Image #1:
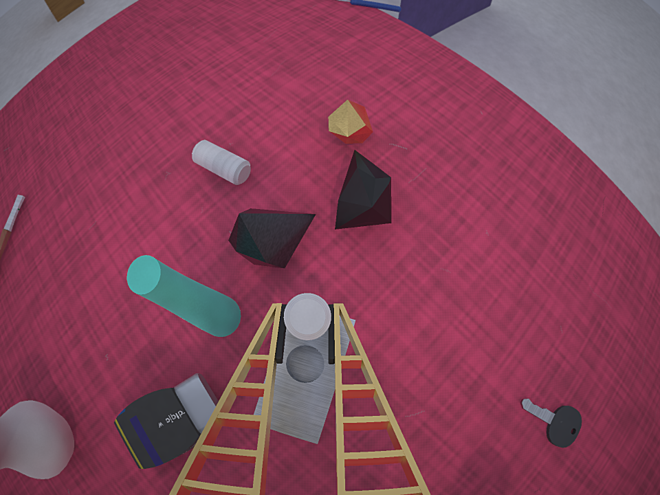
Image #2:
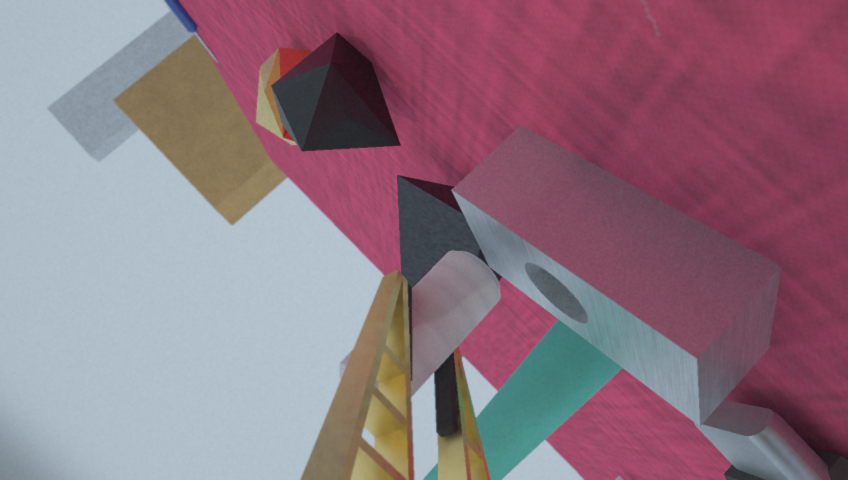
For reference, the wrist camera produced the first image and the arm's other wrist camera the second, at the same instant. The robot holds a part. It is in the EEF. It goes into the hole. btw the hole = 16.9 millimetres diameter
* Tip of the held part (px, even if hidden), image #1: [307, 316]
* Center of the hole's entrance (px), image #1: [305, 364]
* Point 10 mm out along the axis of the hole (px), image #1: [303, 363]
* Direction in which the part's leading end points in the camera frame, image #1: [-0.07, 0.20, 0.98]
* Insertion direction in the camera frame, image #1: [0.00, 0.34, 0.94]
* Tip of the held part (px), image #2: [478, 270]
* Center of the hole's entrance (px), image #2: [555, 293]
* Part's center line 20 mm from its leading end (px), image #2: [419, 333]
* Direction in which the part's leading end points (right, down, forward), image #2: [0.67, -0.66, 0.34]
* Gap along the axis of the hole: 0.0049 m
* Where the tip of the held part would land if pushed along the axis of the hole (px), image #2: [493, 255]
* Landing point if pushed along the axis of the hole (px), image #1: [308, 317]
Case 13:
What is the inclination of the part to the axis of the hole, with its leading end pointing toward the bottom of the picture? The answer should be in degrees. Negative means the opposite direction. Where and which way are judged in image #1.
-9
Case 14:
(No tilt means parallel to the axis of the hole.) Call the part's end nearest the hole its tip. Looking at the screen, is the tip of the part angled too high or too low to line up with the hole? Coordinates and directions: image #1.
Too high
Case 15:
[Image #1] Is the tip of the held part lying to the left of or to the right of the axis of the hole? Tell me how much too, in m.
Right, 0.0011 m
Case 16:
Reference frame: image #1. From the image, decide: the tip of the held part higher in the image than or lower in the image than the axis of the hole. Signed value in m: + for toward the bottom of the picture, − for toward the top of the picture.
-0.0208
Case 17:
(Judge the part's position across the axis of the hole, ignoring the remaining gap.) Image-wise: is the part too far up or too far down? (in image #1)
Too far up
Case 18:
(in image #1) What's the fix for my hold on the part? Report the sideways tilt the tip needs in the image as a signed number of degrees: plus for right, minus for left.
4°
